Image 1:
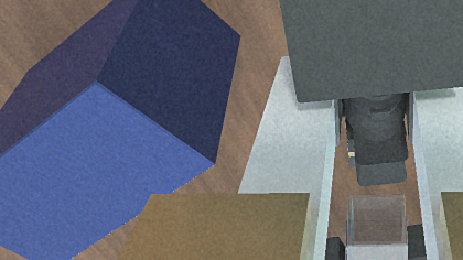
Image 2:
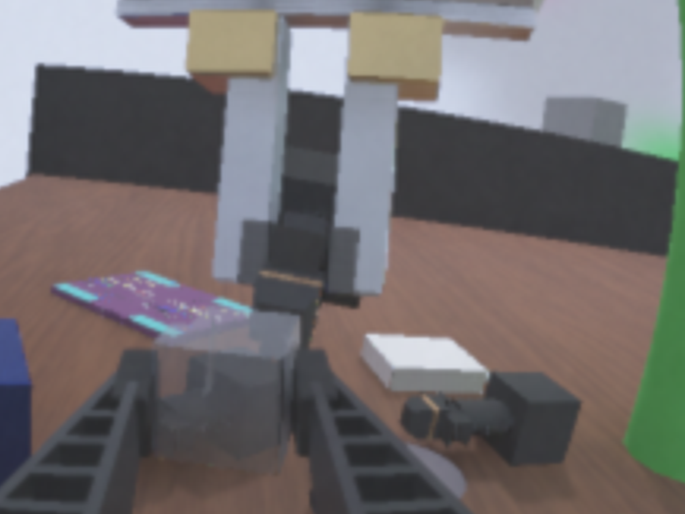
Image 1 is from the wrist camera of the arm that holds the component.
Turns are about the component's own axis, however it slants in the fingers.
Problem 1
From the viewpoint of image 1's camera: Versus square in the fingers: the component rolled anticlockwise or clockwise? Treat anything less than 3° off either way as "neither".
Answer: Anticlockwise
